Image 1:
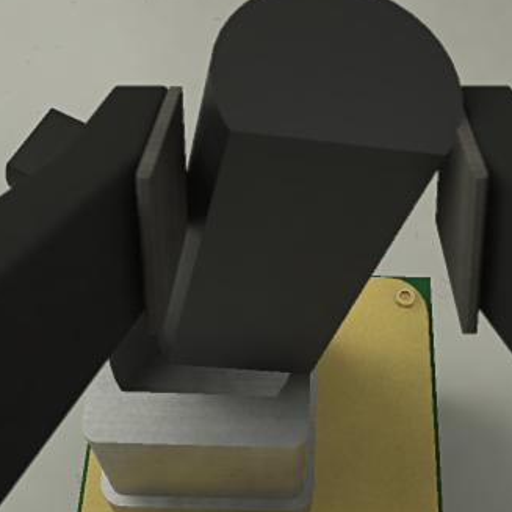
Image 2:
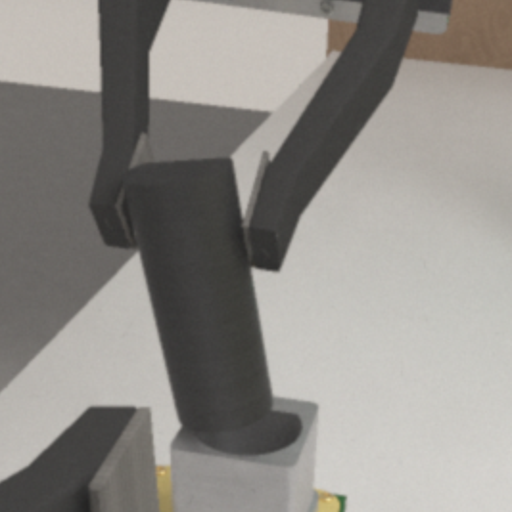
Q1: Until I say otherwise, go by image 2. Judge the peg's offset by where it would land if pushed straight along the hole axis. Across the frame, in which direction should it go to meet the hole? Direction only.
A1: right
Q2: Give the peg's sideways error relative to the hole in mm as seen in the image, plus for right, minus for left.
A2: -6.8 mm
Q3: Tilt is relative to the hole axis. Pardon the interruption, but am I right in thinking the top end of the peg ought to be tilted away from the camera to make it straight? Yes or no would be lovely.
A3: No
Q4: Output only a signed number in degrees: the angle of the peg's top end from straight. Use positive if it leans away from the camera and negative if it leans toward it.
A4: 3
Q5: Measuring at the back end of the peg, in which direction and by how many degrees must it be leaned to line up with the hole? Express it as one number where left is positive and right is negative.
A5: -10°
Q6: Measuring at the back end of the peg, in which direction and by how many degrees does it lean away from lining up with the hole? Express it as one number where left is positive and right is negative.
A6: +10°
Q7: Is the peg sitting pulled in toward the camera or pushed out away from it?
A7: Pushed out away from the camera, 1.3 mm.
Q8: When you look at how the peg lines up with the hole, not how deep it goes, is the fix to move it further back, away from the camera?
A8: No
